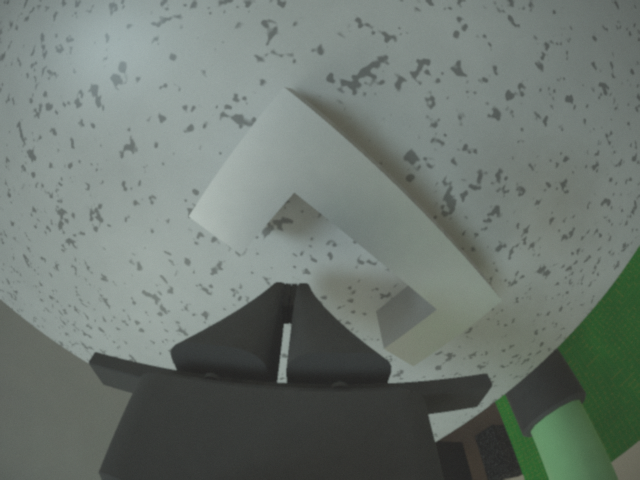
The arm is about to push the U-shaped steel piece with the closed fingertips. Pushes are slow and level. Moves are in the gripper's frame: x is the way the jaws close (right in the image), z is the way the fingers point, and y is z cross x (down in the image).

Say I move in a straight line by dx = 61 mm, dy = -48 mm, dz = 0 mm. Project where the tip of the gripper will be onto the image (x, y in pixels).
[454, 192]

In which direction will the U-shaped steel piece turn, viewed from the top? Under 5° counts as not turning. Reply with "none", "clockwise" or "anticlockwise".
clockwise

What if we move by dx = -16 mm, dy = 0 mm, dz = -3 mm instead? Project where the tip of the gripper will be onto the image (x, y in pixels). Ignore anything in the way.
[254, 295]

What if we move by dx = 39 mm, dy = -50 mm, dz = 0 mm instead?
[401, 182]
